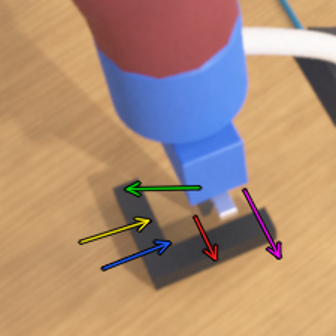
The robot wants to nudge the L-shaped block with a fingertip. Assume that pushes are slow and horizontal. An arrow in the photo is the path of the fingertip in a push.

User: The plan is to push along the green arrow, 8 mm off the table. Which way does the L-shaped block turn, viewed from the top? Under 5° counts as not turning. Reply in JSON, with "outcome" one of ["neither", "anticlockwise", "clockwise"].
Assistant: {"outcome": "anticlockwise"}
